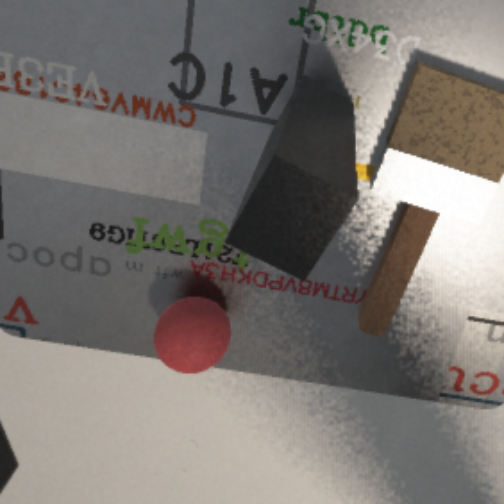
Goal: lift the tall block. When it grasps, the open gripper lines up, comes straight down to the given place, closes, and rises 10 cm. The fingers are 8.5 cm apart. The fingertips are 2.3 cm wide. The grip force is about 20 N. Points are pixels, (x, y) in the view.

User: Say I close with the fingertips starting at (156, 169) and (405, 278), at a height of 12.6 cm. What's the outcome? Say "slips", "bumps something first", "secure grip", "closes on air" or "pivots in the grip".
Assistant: closes on air
